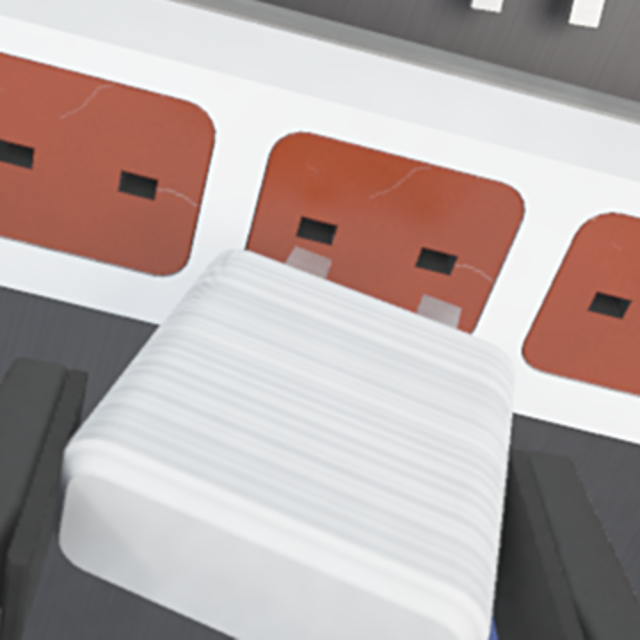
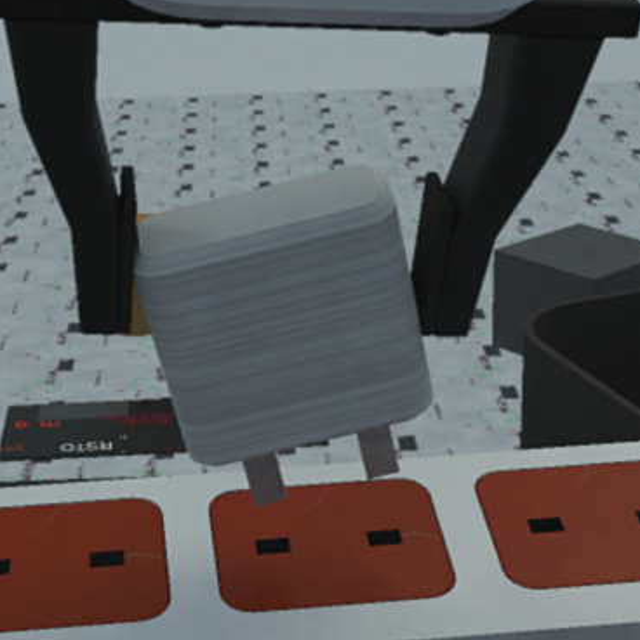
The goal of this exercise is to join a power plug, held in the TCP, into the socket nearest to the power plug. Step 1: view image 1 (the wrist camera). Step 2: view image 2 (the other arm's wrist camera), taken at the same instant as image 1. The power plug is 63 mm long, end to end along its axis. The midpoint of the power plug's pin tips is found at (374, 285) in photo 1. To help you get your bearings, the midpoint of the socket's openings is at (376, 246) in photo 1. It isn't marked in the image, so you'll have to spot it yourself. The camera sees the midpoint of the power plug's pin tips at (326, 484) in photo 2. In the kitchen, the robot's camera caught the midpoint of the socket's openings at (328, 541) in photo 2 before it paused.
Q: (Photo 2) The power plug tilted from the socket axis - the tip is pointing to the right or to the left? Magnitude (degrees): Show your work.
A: Tip at (326, 484)
50 mm back along its center line: (272, 270)
If it were straight, that would be at (331, 262)
The difference has a component of 58.9 px to the left
At about 5.72 px/mm, that's 58.9 / 5.72 = 10.3 mm
Its rear end leans asin(10.3 / 50) = 12° that way, so its tip points to the right
So: right, 12°

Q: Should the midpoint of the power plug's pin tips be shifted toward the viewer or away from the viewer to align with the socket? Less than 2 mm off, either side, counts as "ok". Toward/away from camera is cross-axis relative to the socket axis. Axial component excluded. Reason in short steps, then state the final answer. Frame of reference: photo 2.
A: Photo 2: tip at (326, 484), socket at (328, 541)
Photo 1: tip at (374, 285), socket at (376, 246)
Let g be the gap along the axis, d the offset away from photo 2's camera, and s the offset to the right in photo 2
s ≈ -0.8 mm
In photo 2 it looks 10.9 mm out along the axis: 0.76 g + 0.65 d = 10.9
In photo 1 it looks 6.3 mm out along the axis: 0.52 g - 0.77 d + 0.37 s = 6.3
Solving: g = 13.7 mm, d = 0.7 mm
So: ok

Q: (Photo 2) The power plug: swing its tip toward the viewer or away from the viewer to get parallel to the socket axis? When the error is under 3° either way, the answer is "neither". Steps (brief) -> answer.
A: If it were straight, the power plug would be seen about 51° from end-on
It's seen about 50° from end-on
Its rear end leans 51 - 50 = 1° toward the viewer, so its tip points away from the viewer
So: neither

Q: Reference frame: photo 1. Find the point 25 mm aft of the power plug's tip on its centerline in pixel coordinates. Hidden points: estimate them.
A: (337, 374)

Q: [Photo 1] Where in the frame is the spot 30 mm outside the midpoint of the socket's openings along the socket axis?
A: (376, 351)

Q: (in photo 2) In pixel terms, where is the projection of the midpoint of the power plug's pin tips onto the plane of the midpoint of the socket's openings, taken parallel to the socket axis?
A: (325, 539)

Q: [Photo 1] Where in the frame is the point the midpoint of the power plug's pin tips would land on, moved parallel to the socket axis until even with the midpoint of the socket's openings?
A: (374, 241)
